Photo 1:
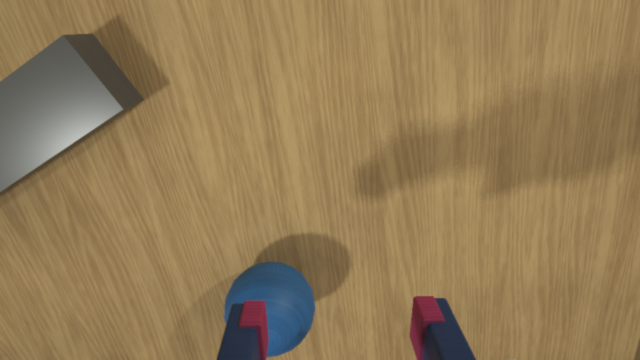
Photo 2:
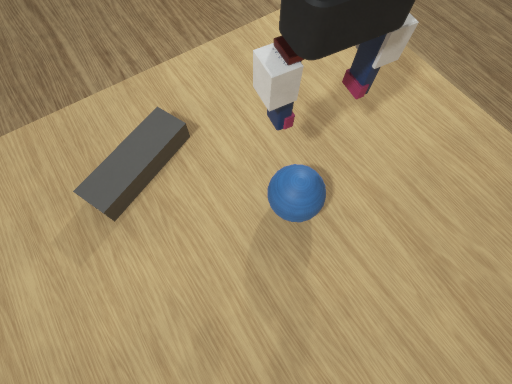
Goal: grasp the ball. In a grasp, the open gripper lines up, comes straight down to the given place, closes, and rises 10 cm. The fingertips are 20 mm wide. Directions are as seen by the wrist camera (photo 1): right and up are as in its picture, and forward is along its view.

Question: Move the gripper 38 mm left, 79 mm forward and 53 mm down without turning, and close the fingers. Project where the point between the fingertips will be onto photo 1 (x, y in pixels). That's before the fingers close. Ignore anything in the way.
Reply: (274, 355)

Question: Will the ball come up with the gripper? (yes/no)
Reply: no

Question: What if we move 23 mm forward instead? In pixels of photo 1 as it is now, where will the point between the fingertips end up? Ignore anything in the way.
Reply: (336, 301)

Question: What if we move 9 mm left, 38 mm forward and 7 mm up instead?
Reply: (318, 278)

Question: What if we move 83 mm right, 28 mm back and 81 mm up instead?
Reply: (574, 121)

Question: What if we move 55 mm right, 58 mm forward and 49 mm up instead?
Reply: (428, 198)
